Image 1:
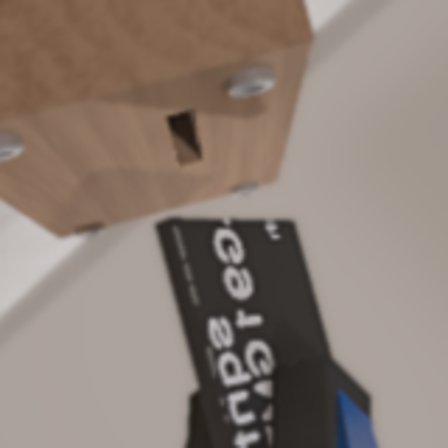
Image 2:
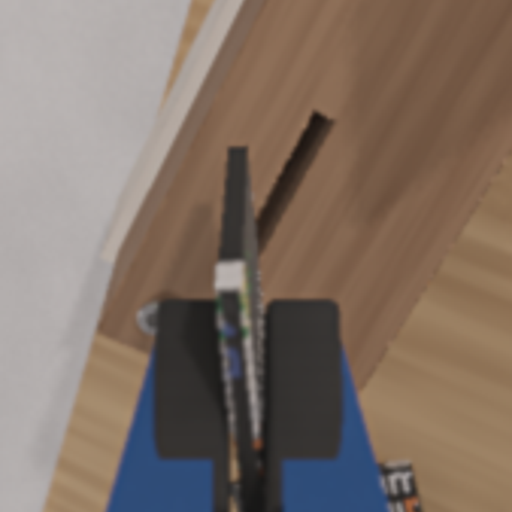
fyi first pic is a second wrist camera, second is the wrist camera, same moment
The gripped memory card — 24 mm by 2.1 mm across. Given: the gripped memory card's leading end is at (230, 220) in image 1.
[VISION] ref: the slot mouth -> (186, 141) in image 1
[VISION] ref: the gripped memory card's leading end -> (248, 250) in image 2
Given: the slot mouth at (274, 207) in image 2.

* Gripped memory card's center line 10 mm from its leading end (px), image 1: (256, 315)
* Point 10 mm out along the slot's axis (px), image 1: (211, 234)
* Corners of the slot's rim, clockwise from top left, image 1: (165, 116), (194, 109), (202, 161), (179, 167)
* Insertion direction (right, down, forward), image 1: [-0.26, -0.96, 0.02]
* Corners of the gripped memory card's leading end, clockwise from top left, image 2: (227, 146), (247, 144), (266, 345), (248, 346)
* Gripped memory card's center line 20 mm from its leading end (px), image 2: (245, 342)
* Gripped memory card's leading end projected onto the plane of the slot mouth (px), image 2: (247, 218)
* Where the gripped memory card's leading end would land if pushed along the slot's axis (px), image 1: (206, 130)

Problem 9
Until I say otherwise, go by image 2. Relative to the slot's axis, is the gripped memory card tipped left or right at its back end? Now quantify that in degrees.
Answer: 1° left

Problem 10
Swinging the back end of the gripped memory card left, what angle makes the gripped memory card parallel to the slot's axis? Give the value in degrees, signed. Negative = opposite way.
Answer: -1

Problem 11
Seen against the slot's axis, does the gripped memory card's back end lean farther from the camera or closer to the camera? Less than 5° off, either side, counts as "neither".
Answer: neither

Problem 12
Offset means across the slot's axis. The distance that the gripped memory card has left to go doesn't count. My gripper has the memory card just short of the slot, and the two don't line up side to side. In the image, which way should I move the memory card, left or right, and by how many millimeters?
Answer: Right, 3.2 mm

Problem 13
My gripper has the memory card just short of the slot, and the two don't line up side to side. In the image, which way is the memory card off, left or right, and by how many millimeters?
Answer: Left, 3.2 mm

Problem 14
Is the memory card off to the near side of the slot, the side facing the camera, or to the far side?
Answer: far

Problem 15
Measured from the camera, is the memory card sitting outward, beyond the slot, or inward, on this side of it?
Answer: Outward

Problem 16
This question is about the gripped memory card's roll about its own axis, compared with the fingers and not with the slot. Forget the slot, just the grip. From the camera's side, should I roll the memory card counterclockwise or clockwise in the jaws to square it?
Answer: clockwise

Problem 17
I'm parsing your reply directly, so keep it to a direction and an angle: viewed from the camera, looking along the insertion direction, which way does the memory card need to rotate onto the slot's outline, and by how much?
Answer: clockwise 32°

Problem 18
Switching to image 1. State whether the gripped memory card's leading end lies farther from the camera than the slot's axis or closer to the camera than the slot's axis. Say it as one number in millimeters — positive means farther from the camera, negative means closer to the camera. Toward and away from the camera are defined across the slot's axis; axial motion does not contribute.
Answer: -2.5

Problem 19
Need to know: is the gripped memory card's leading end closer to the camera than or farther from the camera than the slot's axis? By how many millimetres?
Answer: 2.5 mm closer
